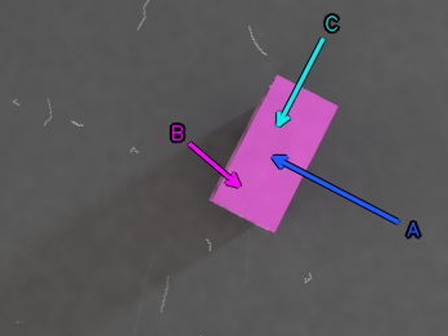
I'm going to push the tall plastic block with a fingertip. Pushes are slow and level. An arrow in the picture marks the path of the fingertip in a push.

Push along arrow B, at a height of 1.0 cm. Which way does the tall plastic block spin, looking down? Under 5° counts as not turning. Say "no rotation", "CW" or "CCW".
CCW
